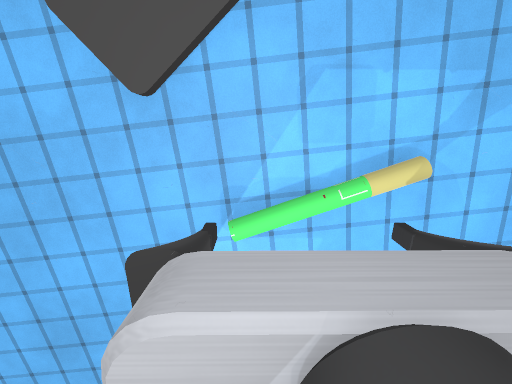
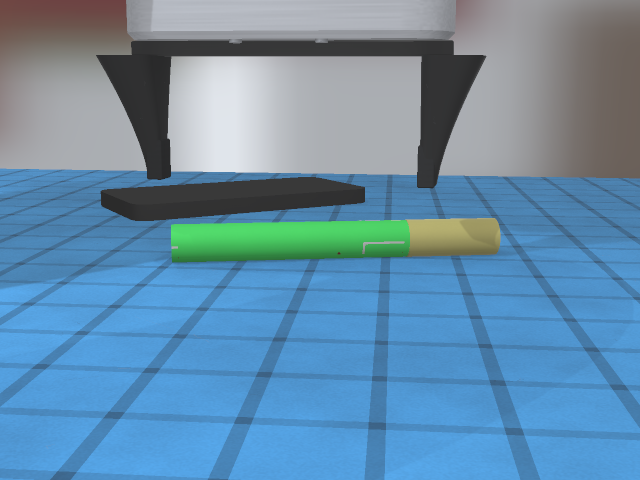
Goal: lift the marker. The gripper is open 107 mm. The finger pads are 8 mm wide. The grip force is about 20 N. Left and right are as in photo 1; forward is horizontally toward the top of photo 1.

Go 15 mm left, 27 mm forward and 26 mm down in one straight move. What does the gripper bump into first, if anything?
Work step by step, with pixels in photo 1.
Path of the gripper's tip: [305, 230] to [276, 178]
Height above the table: 34 mm to 8 mm
After 27 mm, a finger hits the marker at [371, 189].
Answer: The marker
